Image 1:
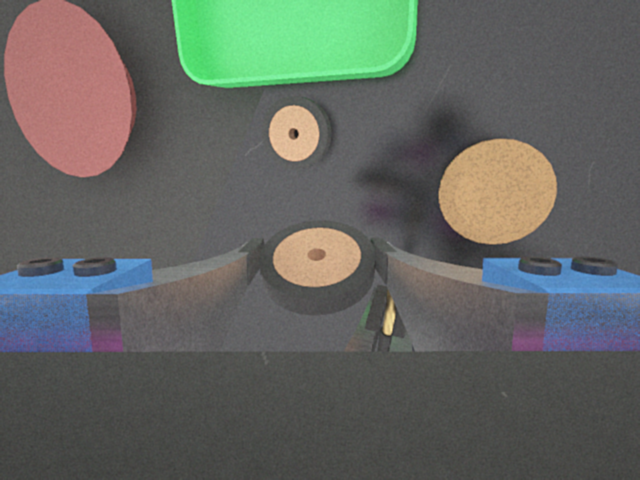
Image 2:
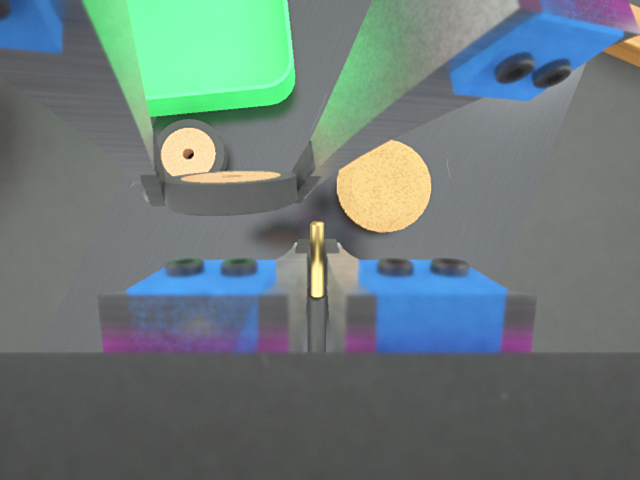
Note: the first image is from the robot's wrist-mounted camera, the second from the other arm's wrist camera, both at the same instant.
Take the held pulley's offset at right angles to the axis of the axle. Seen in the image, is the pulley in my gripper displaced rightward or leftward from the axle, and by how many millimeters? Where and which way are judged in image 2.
Leftward, 33.4 mm
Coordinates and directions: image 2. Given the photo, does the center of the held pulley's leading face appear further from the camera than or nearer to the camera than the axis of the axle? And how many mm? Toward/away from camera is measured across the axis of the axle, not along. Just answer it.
Nearer, 10.4 mm
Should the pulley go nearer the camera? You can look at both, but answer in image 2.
No
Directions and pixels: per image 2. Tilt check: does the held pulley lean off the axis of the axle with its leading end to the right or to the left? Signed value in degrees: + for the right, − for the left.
+1.4
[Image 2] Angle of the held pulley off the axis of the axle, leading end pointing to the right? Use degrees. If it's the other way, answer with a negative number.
+1.4
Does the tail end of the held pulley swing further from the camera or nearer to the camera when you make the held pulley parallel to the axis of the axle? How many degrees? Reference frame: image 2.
Further, 2.0°
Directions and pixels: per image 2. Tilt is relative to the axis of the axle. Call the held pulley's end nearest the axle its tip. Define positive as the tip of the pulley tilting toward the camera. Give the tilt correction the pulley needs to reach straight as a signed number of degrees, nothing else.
2.0
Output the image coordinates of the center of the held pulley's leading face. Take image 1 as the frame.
x=318, y=272
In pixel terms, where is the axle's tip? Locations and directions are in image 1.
x=395, y=283
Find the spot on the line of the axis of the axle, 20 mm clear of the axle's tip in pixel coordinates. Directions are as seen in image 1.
x=400, y=249
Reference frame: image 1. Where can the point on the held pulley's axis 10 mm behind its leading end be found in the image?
x=316, y=254
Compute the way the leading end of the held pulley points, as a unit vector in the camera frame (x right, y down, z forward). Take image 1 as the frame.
[0.06, 0.79, 0.62]
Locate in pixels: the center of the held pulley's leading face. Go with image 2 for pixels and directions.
x=234, y=202
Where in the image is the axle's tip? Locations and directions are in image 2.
x=317, y=222
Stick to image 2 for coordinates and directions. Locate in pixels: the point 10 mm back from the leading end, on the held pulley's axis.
x=232, y=176
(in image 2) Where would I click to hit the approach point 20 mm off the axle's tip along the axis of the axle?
x=317, y=175
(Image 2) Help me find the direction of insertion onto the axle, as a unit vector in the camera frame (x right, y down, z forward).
[0.00, 0.97, 0.23]
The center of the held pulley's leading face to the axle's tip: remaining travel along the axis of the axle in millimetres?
10.4 mm
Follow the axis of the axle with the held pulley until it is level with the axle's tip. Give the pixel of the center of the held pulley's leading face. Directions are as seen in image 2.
x=235, y=229
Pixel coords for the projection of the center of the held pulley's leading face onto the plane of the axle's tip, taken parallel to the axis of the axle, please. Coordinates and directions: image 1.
x=318, y=289
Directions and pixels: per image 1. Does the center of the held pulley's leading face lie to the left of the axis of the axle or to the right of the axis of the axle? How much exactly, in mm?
Left, 34.2 mm
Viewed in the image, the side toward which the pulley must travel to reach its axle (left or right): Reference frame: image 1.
Right
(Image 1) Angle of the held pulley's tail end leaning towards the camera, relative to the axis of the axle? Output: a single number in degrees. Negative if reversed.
+1.9
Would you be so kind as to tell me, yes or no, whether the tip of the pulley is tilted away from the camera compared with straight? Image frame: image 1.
Yes
